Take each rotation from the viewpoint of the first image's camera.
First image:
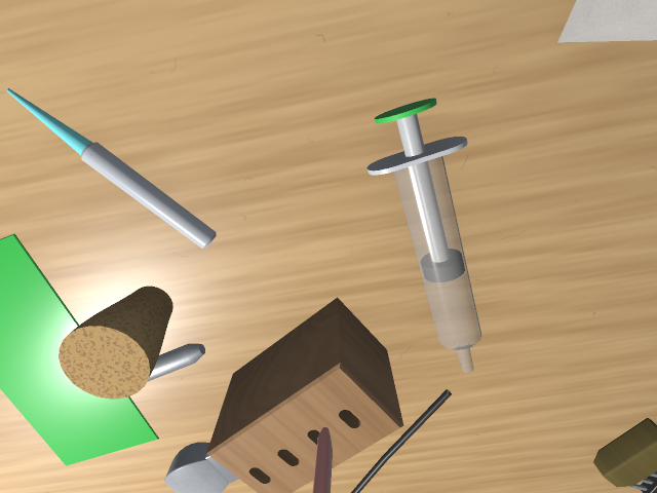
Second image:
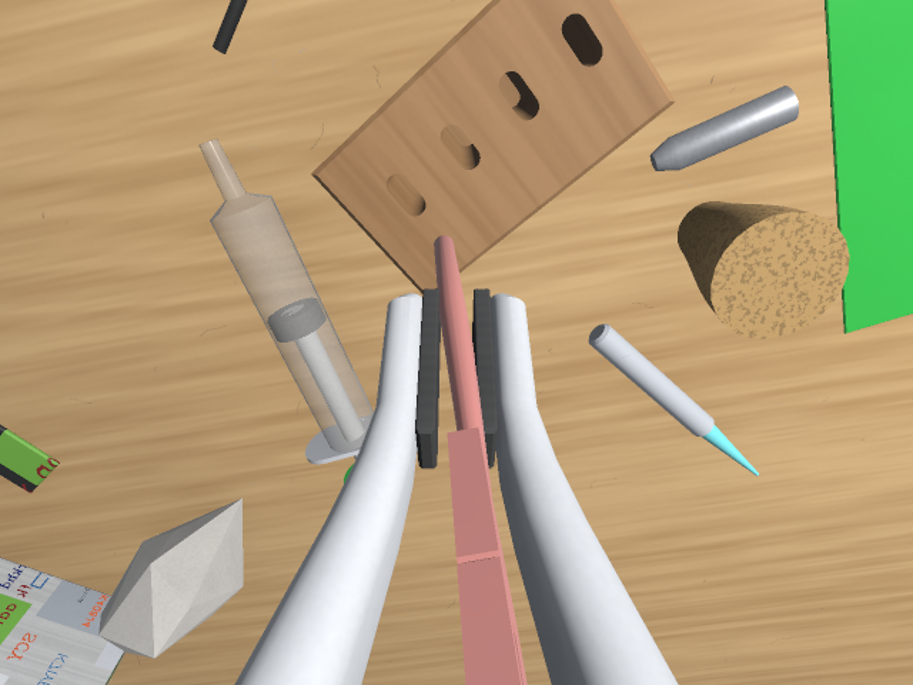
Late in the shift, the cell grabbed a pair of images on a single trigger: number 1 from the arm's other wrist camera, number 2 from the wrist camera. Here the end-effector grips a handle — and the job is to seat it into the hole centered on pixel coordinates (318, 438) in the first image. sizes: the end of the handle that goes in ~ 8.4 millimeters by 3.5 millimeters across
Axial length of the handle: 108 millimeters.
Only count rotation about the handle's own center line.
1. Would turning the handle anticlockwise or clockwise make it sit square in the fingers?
clockwise

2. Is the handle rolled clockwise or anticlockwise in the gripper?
anticlockwise
